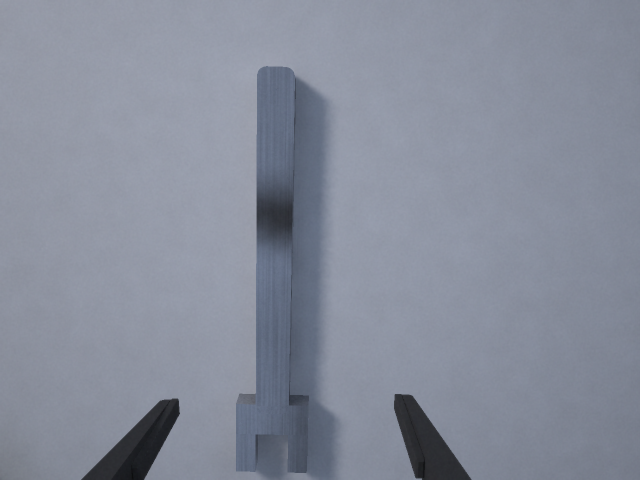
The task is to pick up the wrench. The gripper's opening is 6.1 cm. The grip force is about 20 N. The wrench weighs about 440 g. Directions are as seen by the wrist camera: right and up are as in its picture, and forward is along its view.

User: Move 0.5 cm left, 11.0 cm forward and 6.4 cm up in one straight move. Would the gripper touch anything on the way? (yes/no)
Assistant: no
